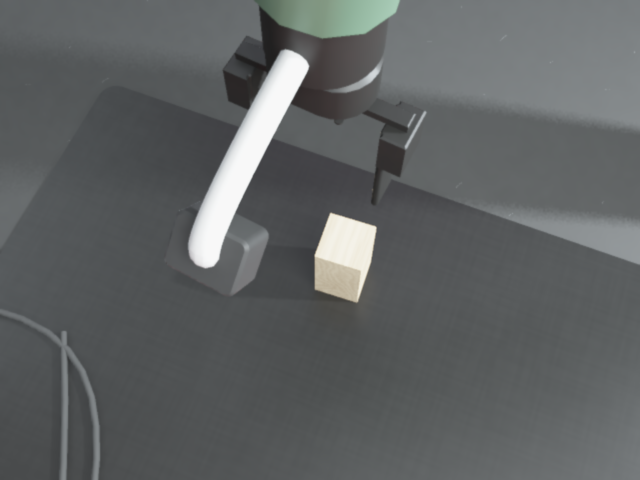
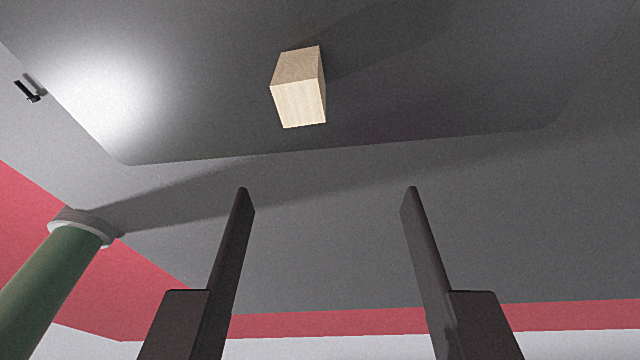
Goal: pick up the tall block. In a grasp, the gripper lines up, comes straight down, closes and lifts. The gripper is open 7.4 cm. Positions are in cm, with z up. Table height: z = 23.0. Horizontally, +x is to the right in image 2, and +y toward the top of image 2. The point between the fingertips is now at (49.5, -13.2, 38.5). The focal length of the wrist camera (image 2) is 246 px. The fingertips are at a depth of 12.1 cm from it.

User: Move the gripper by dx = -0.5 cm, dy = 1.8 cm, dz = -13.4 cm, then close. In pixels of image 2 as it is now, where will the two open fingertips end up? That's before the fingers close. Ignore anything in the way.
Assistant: (274, 59) and (365, 57)

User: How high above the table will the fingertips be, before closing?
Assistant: 2.1 cm

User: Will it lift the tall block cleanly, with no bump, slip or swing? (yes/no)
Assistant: yes

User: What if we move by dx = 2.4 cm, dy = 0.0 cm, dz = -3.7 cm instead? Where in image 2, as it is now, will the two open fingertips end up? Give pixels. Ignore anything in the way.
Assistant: (305, 152) and (430, 151)

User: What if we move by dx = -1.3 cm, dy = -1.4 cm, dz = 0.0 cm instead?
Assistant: (233, 215) and (372, 215)

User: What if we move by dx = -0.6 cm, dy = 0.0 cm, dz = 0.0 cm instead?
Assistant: (239, 200) and (389, 199)

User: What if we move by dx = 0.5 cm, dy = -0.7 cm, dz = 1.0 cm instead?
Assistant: (261, 225) and (414, 225)
